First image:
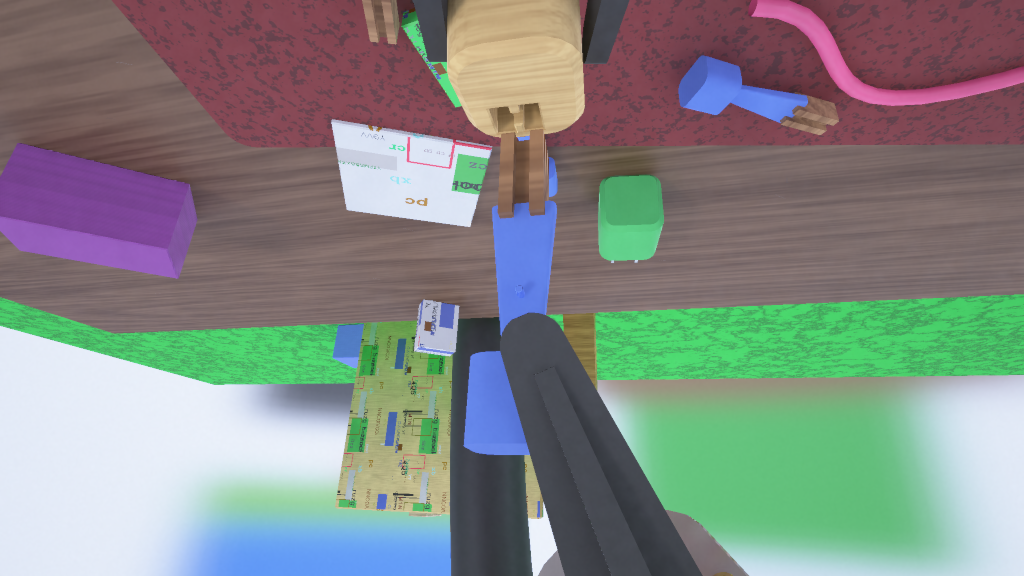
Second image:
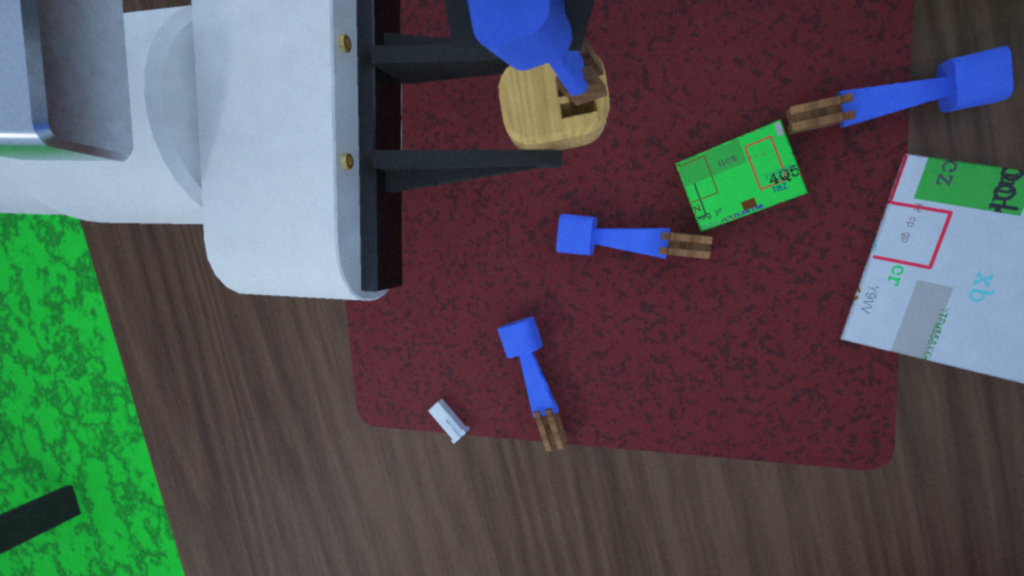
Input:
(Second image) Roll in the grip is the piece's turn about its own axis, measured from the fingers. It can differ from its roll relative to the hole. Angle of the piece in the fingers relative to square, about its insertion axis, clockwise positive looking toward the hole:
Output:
-12.5°
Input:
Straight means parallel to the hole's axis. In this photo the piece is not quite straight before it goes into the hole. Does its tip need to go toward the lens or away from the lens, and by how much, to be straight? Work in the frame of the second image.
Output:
Toward the lens, 3.7°
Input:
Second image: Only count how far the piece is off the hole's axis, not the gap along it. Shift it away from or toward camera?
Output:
Toward
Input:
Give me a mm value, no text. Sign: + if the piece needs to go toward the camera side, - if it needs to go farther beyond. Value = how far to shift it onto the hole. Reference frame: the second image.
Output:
2.0
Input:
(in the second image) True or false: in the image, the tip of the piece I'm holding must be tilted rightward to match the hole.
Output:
False
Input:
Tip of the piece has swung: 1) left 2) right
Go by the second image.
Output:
2
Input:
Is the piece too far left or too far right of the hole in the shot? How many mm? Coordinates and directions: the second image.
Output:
Right, 3.1 mm
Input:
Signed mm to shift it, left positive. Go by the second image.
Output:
3.1 mm
